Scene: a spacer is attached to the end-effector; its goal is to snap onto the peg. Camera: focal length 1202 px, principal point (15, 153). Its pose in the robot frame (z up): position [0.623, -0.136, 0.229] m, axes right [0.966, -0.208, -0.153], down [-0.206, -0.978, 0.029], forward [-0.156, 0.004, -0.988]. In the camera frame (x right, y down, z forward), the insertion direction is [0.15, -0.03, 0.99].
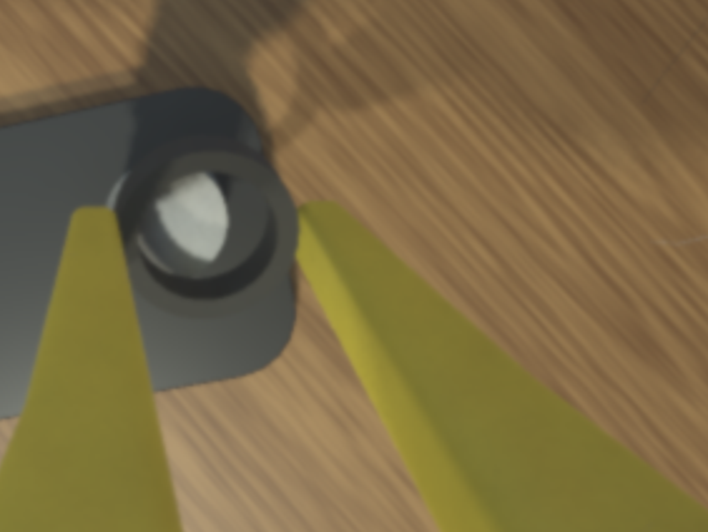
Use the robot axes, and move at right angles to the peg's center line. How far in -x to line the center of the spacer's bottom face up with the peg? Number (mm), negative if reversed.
5.6
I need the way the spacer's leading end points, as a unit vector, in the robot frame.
[-0.08, 0.34, -0.94]
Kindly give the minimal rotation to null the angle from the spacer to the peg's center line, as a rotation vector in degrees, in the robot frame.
[-20, -5, 0]
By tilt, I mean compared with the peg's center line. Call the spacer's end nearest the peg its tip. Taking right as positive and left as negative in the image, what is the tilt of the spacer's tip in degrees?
-9°
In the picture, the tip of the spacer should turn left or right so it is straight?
right
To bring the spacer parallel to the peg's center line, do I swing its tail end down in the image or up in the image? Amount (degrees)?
18° up
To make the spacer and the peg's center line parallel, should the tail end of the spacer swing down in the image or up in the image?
Up
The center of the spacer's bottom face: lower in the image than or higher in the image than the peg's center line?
Higher
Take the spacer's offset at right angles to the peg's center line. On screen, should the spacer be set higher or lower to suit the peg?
lower
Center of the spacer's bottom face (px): (200, 217)
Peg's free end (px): (165, 220)
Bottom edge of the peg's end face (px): (165, 280)
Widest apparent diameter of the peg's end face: 122 px
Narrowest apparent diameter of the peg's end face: 120 px
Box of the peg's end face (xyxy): [104, 159, 226, 280]
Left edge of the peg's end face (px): (104, 219)
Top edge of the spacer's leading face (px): (205, 134)
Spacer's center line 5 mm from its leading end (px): (205, 230)
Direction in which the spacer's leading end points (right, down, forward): [0.00, -0.34, 0.94]
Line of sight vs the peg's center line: 5°
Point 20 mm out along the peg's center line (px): (161, 232)
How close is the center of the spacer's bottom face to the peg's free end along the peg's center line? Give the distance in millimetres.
Can't tell exactly when looking along the axis: about 0 to 17 mm. A look from the side would settle it.
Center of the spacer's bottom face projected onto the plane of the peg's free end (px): (200, 214)
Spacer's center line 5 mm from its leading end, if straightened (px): (200, 220)
